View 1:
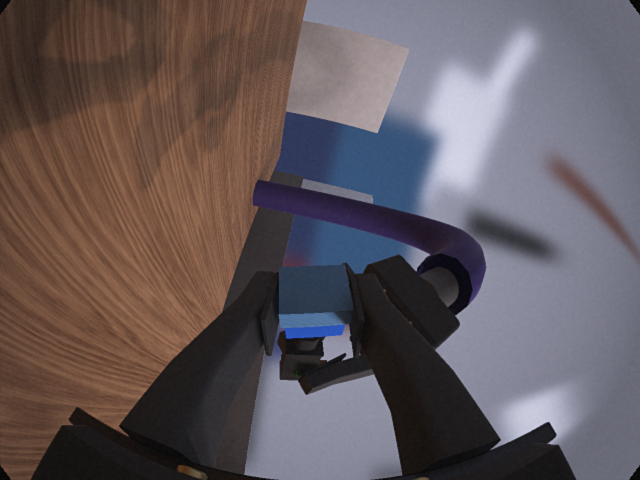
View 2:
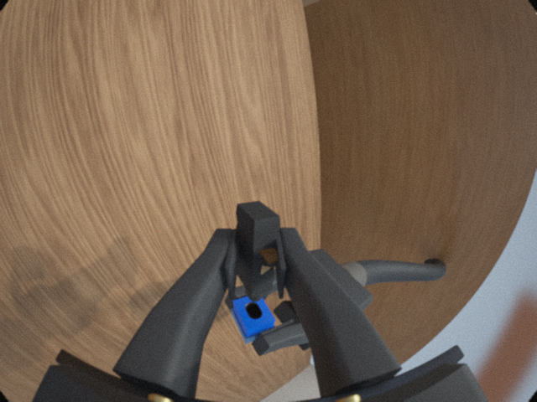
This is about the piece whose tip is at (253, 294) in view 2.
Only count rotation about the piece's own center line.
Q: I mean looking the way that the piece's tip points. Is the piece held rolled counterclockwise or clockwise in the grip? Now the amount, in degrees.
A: 27.2 degrees counterclockwise
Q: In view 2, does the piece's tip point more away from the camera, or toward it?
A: Away
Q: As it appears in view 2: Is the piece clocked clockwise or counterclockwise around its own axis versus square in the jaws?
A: Counterclockwise
